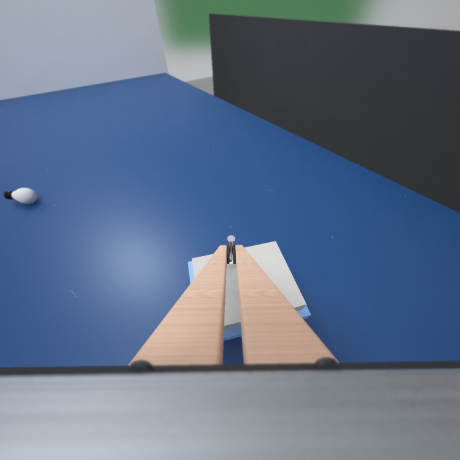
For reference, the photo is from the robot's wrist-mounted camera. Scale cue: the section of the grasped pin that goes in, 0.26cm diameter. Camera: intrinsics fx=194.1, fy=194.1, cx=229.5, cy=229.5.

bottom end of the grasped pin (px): (231, 260)
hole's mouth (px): (230, 260)
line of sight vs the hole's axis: 30.9 deg
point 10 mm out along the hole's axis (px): (230, 254)
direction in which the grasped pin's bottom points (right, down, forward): [0.00, 0.64, 0.77]
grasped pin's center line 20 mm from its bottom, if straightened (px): (230, 247)
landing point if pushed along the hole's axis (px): (231, 266)
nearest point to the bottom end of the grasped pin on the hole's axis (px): (230, 254)

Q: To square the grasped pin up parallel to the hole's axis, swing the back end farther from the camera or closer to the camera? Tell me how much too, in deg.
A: 0.0 deg

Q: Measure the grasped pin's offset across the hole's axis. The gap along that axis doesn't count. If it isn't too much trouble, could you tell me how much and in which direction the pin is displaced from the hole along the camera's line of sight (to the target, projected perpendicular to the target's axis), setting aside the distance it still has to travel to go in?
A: 6.3 mm toward the camera
